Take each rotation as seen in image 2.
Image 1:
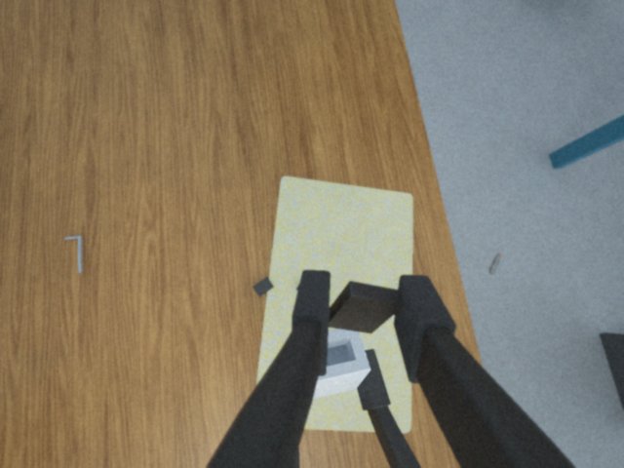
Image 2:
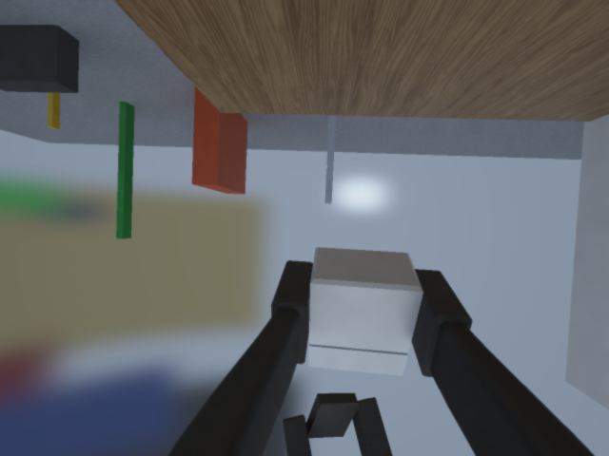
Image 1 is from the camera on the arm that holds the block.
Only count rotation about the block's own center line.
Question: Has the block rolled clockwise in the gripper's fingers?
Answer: Yes
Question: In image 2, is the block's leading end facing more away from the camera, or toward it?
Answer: Toward
